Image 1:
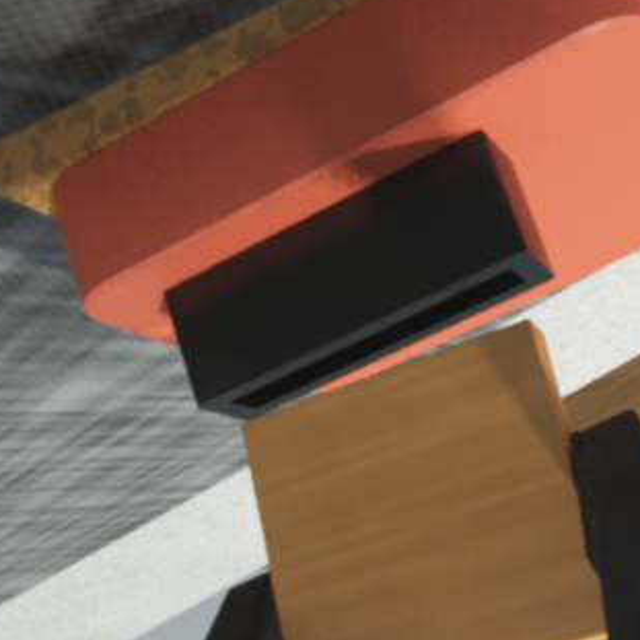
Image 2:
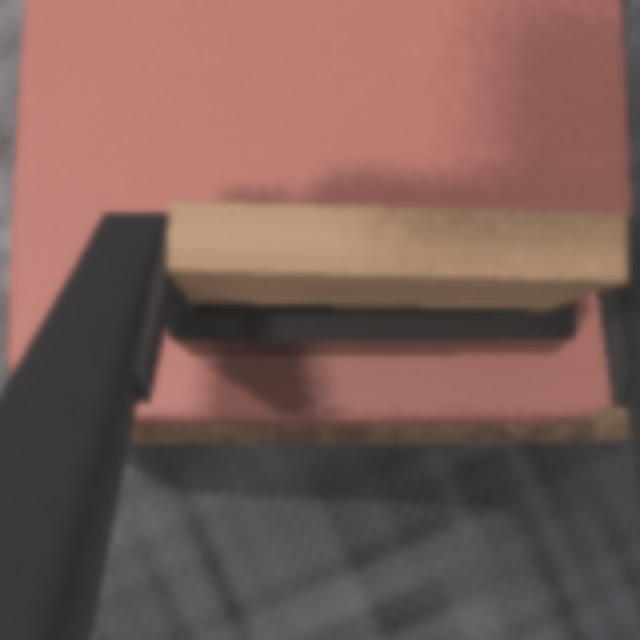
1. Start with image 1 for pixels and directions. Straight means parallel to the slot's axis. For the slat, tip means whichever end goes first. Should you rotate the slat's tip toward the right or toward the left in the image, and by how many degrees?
Toward the left, 5°

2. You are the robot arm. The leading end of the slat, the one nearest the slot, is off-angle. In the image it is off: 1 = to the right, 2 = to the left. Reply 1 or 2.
1

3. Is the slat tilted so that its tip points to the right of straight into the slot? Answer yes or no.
yes

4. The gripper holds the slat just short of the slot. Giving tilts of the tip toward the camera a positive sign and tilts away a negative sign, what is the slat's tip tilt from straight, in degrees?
-2°

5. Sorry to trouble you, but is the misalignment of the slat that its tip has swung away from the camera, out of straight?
Yes

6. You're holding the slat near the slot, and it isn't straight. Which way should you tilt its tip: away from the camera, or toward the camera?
toward
